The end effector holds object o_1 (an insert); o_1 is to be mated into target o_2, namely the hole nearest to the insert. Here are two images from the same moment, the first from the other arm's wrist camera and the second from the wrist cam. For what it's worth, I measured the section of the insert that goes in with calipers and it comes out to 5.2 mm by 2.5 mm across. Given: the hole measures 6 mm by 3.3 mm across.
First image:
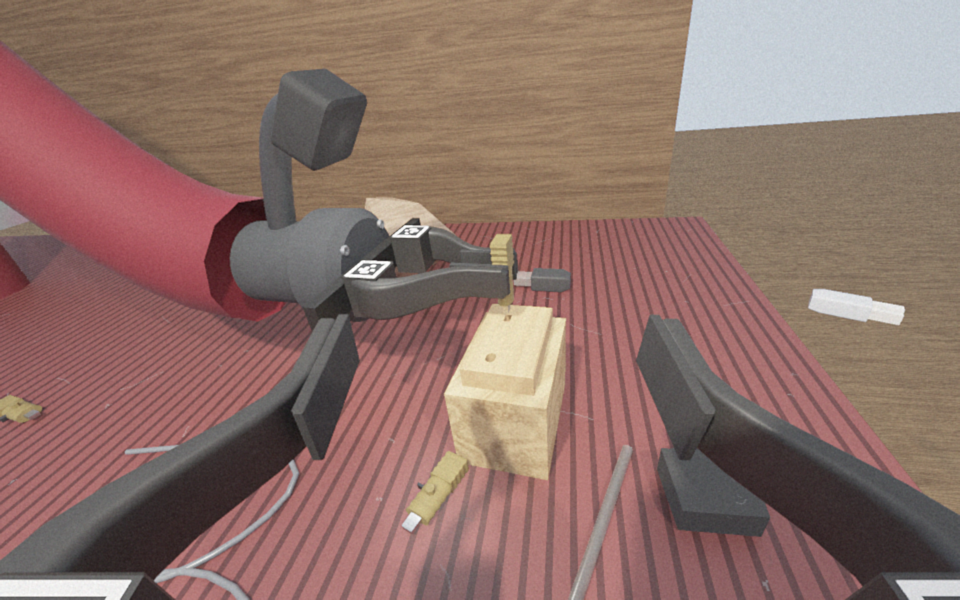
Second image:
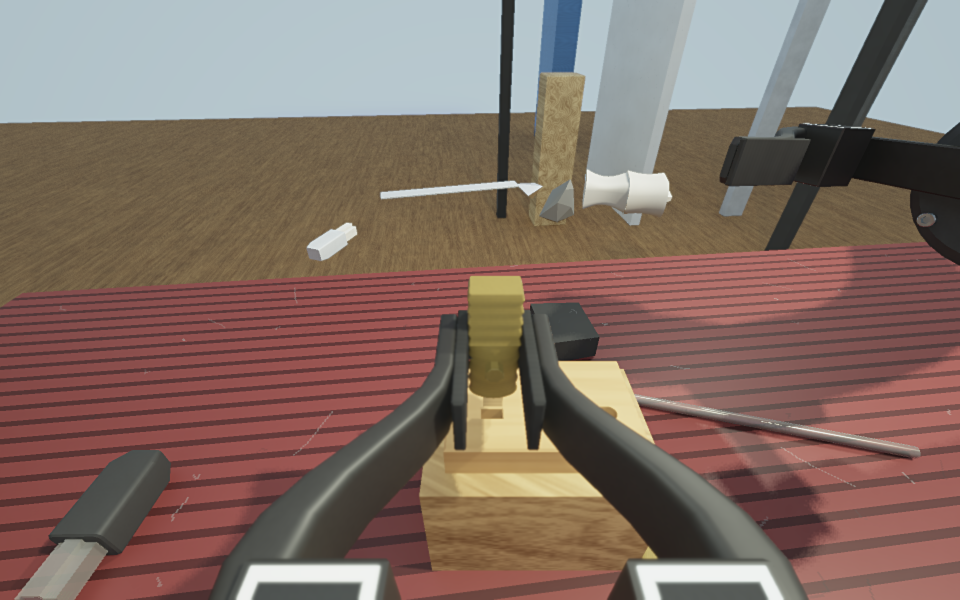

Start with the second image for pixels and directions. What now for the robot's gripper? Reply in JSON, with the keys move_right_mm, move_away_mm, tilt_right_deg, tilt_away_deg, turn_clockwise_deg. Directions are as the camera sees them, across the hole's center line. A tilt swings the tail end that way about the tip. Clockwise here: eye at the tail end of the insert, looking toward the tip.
{"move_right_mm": -0.2, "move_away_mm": 0.0, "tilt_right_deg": 0, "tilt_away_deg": 0, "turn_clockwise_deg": 0}
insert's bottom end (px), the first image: [507, 310]
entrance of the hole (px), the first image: [507, 317]
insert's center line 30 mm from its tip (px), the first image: [502, 256]
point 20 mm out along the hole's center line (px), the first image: [504, 283]
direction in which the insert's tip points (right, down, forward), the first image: [0.10, 0.85, 0.51]
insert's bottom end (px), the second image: [492, 403]
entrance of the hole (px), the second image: [491, 413]
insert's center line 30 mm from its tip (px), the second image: [494, 315]
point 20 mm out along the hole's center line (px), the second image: [492, 361]
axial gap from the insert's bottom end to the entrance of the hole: 4.2 mm
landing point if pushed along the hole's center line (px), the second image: [492, 413]
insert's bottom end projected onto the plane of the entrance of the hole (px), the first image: [507, 317]
